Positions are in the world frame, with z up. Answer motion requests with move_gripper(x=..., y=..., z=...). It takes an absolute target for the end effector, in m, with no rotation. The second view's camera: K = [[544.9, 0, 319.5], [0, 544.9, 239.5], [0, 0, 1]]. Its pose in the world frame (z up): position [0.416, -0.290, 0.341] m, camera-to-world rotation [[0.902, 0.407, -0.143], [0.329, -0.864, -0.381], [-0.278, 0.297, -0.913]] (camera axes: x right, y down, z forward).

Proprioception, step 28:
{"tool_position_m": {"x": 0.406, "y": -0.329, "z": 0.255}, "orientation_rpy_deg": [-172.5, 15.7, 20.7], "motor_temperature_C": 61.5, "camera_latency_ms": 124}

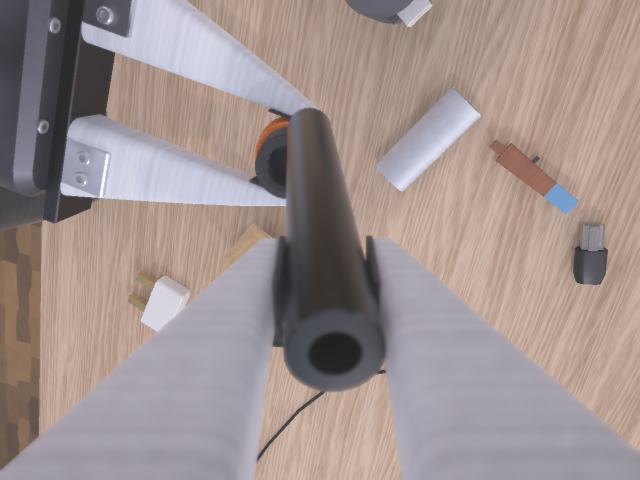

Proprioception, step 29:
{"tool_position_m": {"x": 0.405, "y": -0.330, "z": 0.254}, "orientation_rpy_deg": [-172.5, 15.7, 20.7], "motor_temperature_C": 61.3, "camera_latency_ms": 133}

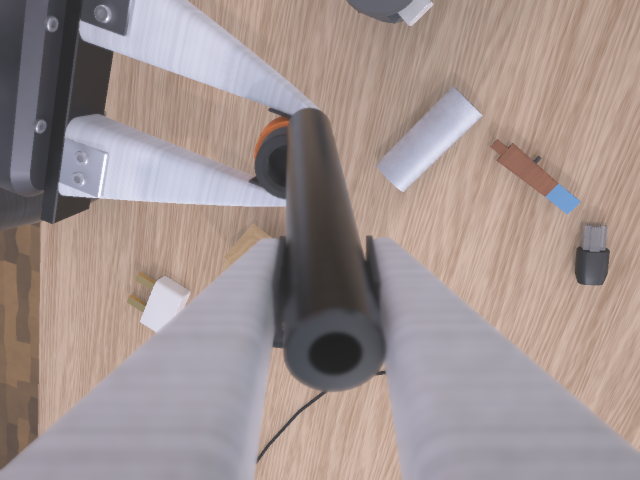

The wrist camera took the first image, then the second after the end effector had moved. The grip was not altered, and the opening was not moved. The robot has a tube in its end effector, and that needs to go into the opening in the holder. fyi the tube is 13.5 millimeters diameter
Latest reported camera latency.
133 ms
